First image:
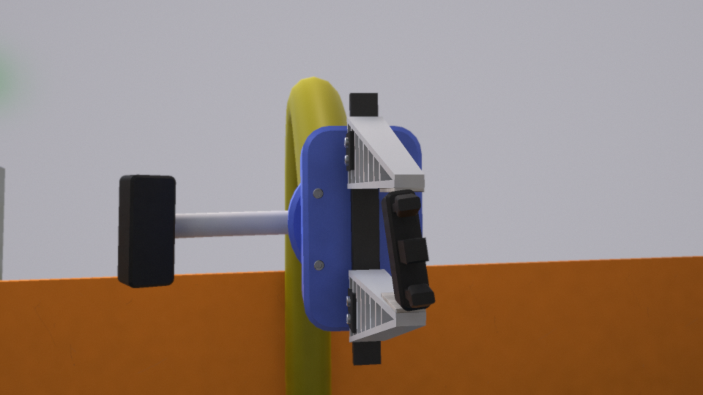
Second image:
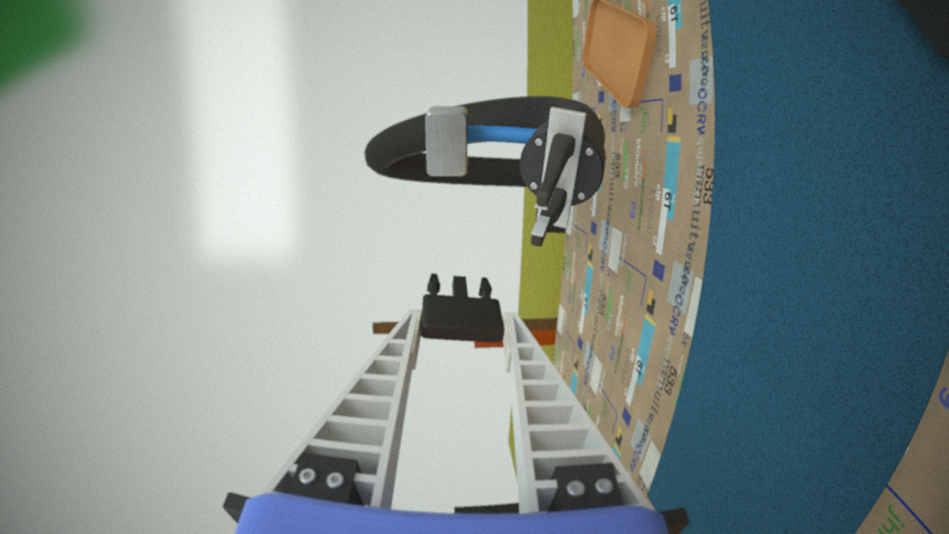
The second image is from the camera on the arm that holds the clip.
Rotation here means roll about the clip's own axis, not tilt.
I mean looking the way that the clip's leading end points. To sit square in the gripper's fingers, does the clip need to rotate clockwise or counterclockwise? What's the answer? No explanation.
Counterclockwise
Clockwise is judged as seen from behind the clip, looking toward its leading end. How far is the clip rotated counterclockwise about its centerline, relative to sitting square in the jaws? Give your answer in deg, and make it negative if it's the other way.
-7.1
